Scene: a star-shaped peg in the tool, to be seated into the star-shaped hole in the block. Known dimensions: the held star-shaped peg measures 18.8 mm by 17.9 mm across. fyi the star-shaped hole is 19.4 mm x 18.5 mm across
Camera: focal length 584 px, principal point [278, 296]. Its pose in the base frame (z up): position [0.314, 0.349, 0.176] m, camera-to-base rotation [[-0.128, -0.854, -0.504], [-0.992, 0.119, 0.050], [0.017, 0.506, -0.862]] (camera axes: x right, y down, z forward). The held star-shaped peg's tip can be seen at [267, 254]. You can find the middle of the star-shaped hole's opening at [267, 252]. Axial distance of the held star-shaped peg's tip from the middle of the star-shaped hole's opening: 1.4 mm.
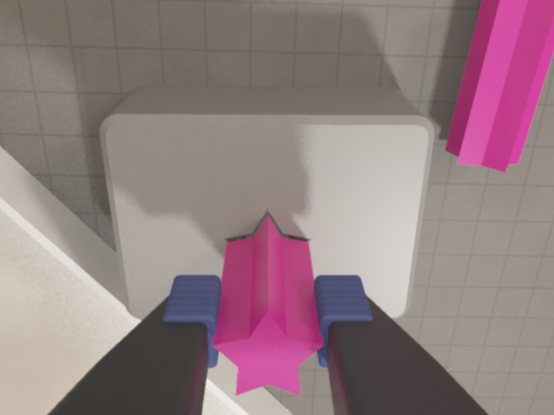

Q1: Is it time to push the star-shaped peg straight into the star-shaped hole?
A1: Yes. It's lined up and straight, so guide it straight in.

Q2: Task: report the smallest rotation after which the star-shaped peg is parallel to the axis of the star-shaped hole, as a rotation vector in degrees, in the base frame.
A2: [0, 0, 0]

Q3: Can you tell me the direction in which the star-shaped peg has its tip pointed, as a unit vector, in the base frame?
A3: [0.00, 0.00, -1.00]

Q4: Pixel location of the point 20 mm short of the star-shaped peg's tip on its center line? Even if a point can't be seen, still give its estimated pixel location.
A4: [267, 298]

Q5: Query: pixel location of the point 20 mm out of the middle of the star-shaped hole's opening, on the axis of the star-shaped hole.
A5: [267, 295]

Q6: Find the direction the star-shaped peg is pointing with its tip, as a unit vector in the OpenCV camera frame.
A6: [-0.02, -0.51, 0.86]

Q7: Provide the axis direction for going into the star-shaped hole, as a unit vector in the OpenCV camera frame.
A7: [-0.02, -0.51, 0.86]
